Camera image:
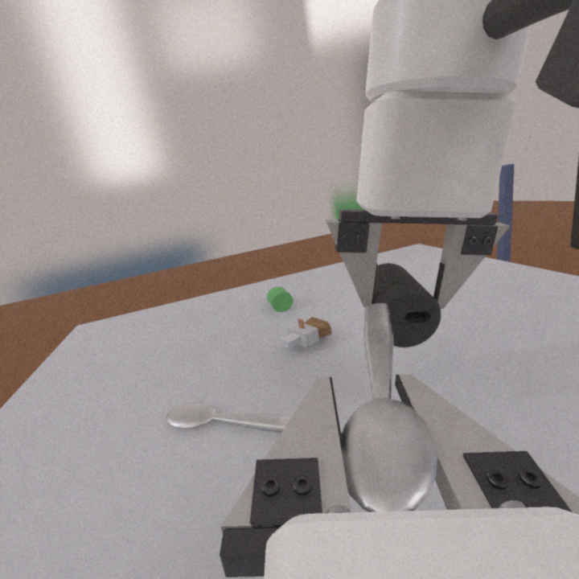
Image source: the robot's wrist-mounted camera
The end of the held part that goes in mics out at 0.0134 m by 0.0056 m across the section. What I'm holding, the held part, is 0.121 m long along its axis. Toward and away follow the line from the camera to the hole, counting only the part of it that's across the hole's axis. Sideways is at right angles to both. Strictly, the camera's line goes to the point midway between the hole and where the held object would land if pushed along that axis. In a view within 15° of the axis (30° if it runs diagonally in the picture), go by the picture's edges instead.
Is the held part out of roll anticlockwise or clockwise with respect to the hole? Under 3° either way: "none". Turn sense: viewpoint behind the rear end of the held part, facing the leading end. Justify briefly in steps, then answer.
Across its leading end, its midline runs from (369, 307) to (383, 305)
Matched to the hole, that would run from (369, 305) to (383, 306)
So it's rolled about 14° anticlockwise
=> Anticlockwise
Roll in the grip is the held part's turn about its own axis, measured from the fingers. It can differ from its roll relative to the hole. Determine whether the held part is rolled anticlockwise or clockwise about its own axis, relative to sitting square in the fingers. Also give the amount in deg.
12° anticlockwise
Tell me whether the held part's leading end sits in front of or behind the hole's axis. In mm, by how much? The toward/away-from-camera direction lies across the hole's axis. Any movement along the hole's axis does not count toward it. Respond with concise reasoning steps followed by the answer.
Leading end at (376, 306), hole at (417, 317)
Gap along the axis ≈ 1.5 mm
Pushed straight in, it lands at (375, 305)
Its miss has a component of 32.5 px toward the viewer
Scale that way ≈ 1.53 px/mm
Offset = 32.5 / 1.53 = 21.2 mm
=> 21.2 mm in front
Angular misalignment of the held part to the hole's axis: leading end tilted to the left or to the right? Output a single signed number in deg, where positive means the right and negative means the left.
10
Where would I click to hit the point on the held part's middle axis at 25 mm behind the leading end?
(377, 326)
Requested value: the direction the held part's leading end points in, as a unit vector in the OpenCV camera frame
[0.22, -0.36, 0.91]
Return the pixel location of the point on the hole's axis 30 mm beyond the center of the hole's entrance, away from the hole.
(439, 344)
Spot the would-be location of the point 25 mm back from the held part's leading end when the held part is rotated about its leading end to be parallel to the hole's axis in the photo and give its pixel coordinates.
(388, 327)
